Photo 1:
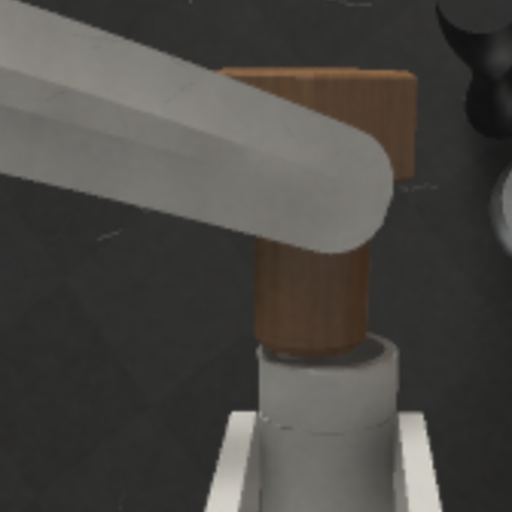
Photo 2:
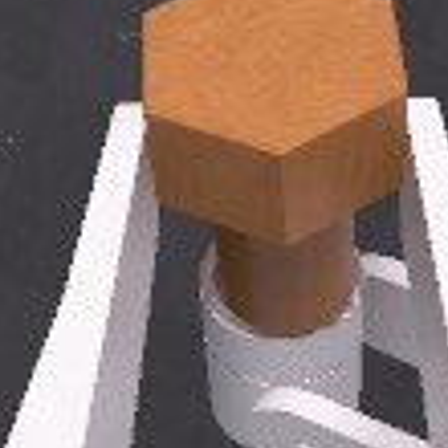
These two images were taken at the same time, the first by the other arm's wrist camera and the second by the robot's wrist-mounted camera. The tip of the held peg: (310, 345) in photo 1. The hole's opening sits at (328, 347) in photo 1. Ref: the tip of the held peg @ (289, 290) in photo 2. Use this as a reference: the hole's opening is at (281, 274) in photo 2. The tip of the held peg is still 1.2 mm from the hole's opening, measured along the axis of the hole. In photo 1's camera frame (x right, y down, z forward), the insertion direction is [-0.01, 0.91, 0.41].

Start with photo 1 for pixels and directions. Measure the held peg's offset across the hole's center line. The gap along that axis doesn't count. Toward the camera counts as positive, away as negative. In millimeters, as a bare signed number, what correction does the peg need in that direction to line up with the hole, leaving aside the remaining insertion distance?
-2.5

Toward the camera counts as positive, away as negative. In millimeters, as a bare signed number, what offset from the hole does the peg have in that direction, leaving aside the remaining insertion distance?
2.5

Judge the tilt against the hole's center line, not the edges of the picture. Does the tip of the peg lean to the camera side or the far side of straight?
It leans to the camera side, by 2°.
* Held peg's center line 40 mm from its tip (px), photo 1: (314, 85)
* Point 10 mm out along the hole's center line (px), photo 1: (328, 286)
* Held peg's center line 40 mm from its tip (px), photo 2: (271, 62)
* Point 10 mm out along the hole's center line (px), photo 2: (279, 225)
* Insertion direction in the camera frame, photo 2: [0.03, 0.67, 0.75]
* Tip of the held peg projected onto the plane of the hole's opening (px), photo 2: (289, 295)
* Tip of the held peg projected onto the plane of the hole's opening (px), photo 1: (310, 352)
